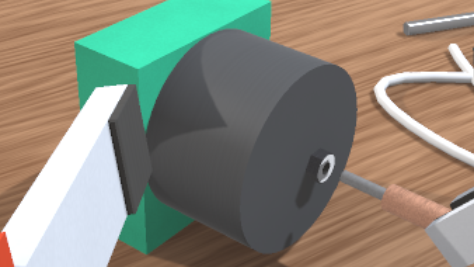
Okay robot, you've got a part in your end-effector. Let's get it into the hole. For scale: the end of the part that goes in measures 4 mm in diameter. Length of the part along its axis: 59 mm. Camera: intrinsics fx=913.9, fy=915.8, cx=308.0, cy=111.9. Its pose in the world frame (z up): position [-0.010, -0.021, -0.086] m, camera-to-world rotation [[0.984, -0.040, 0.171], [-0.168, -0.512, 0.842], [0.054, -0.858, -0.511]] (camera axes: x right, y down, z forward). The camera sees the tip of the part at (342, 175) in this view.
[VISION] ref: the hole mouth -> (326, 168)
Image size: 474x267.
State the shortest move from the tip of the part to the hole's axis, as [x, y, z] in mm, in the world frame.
[-0.1, -0.1, 0.1]

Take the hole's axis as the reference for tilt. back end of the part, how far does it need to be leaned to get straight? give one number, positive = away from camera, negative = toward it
+3°

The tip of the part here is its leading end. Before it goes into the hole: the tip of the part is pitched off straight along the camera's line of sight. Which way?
Away from the lens

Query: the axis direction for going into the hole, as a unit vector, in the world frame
[-0.71, 0.70, 0.00]

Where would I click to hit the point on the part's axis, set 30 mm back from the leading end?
(421, 212)

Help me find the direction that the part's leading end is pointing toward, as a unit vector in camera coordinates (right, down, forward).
[-0.79, -0.33, 0.52]

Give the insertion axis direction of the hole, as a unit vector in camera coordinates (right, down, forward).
[-0.82, -0.33, 0.47]

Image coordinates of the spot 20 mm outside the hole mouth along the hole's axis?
(378, 191)

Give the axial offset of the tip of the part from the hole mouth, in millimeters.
6.2 mm

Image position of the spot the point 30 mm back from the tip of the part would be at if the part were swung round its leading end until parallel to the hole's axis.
(424, 211)

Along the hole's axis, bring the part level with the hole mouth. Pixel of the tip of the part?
(326, 168)

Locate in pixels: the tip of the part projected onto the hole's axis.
(342, 175)
